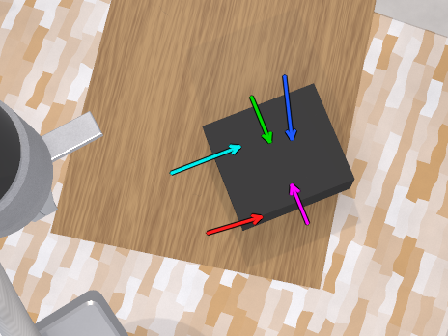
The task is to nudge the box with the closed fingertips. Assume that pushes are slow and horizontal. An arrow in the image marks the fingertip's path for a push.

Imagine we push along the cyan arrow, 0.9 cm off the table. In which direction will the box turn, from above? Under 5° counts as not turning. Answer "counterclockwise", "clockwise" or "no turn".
clockwise

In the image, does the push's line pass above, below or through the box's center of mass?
Above it

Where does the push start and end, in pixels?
From (171, 172) to (238, 146)
